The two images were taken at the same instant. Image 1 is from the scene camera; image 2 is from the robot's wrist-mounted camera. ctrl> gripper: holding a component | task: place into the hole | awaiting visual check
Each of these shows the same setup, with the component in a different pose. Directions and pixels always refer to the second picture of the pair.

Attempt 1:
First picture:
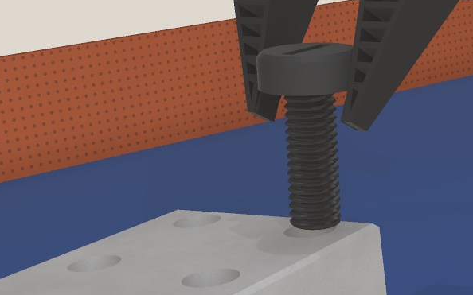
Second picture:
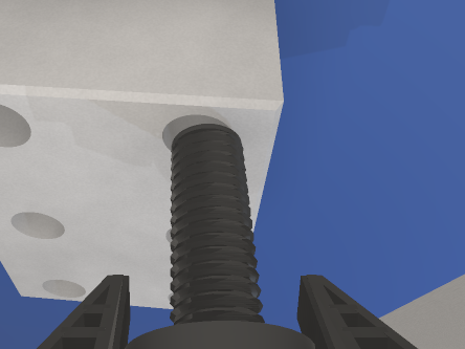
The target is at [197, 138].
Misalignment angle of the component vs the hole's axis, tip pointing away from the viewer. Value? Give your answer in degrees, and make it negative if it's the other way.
0

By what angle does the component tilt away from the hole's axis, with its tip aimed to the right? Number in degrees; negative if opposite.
-5

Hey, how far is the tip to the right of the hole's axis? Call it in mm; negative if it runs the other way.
2.5

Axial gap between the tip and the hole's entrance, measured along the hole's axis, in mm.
2.8 mm

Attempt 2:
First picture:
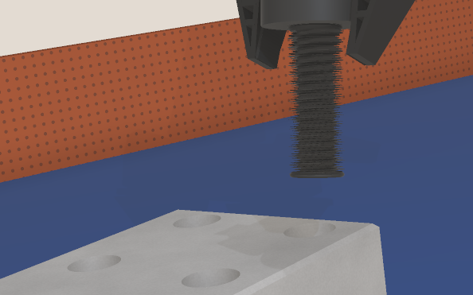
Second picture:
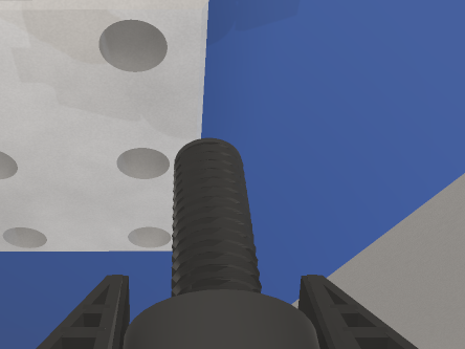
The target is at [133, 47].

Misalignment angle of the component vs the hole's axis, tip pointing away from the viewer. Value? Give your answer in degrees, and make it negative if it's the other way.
11

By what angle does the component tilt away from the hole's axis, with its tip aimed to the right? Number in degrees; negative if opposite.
1

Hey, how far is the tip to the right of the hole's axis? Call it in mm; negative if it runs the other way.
22.0

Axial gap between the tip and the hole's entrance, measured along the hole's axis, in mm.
26.8 mm

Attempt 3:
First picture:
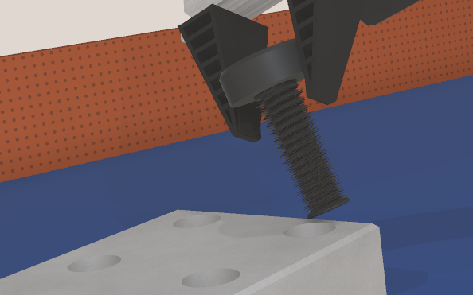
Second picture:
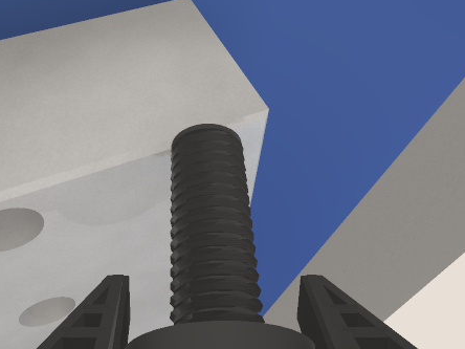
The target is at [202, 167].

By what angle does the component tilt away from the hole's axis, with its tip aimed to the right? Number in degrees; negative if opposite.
20

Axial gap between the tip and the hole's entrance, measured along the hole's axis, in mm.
3.6 mm

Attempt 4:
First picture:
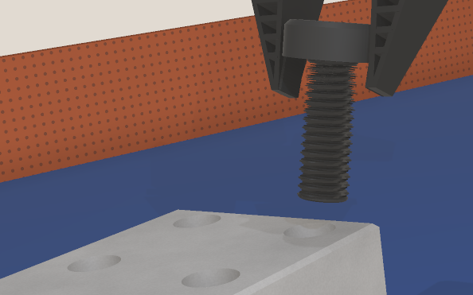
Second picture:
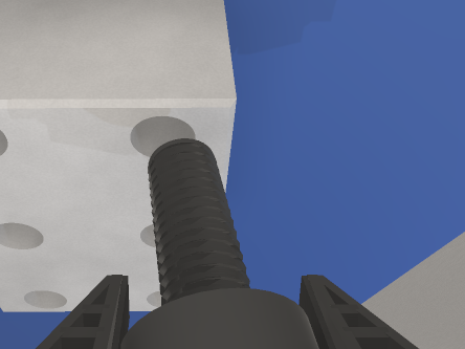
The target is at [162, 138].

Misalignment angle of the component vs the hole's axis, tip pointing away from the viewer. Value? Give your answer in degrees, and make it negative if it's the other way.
9

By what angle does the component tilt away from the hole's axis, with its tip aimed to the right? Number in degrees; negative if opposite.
-7

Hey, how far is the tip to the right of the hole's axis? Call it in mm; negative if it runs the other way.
5.5

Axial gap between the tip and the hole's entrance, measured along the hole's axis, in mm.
12.0 mm
